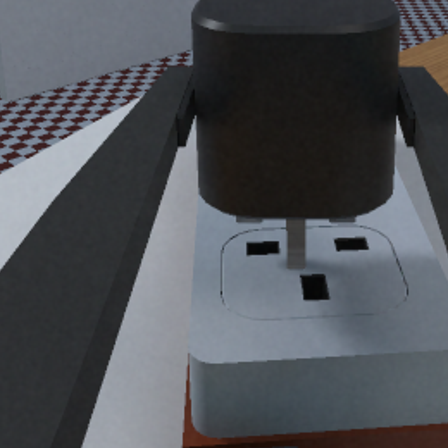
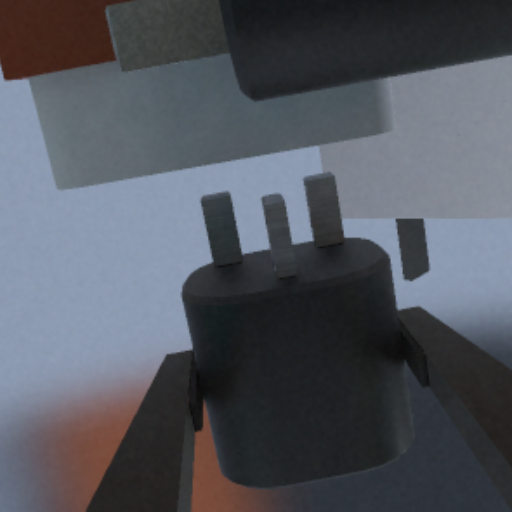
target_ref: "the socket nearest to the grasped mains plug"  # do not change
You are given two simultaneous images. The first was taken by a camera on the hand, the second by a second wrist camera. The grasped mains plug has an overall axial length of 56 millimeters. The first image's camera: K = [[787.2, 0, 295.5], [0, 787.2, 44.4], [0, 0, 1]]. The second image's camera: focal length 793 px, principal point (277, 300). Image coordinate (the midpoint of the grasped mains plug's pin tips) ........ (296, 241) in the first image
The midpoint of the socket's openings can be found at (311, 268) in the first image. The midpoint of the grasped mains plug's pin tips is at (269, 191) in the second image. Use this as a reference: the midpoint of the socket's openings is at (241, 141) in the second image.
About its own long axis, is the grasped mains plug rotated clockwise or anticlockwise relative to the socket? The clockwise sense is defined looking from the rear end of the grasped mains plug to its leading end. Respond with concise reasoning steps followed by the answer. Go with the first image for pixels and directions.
Across its leading end, its midline runs from (233, 241) to (358, 241)
Matched to the socket, that would run from (233, 244) to (357, 238)
So it's rolled about 5° clockwise
Answer: clockwise

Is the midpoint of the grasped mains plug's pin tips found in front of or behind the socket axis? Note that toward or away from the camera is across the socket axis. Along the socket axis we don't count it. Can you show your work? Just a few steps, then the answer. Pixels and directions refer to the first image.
The first image: leading end at (296, 241), socket at (311, 268)
The second image: leading end at (269, 191), socket at (241, 141)
Let g be the gap along the axis, d the offset away from the first image's camera, and s the offset to the right in the first image
s ≈ -3.5 mm
In the first image it looks 5.8 mm out along the axis: 0.83 g + 0.56 d + 0.01 s = 5.8
In the second image it looks 10.5 mm out along the axis: 1.0 g - 0.09 d = 10.5
Solving: g = 10.1 mm, d = -4.5 mm
Answer: in front

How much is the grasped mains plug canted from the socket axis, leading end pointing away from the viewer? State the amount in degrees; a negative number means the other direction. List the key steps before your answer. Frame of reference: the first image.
If it were straight, the grasped mains plug would be seen about 58° from end-on
It's seen about 58° from end-on
Its rear end leans 58 - 58 = 0°
Answer: 0
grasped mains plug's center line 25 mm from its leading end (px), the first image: (296, 140)
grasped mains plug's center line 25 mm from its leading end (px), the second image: (291, 310)
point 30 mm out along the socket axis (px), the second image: (268, 284)
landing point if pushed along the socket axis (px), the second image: (260, 140)
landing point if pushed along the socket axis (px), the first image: (296, 279)
